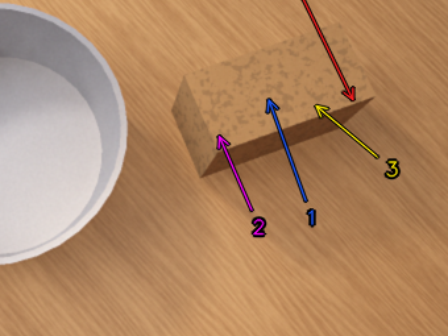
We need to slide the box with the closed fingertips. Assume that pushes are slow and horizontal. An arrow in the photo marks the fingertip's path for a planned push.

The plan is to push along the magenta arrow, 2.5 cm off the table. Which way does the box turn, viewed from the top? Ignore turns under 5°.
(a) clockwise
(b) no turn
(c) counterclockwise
a
